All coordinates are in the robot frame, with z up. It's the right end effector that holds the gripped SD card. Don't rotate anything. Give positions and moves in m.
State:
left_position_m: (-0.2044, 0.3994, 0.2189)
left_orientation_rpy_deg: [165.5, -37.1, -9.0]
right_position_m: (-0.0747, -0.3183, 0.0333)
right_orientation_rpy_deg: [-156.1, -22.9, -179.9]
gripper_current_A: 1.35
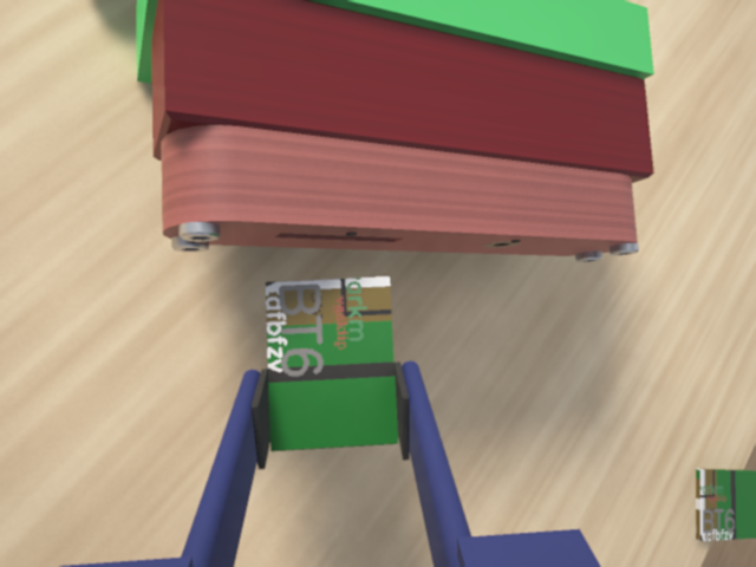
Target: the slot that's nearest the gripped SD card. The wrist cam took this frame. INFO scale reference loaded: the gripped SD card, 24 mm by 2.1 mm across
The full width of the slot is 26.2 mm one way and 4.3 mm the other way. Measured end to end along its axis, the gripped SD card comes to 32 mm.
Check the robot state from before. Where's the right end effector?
(-0.0747, -0.3183, 0.0333)
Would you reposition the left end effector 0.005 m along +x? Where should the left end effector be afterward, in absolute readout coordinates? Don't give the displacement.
(-0.1994, 0.3994, 0.2189)
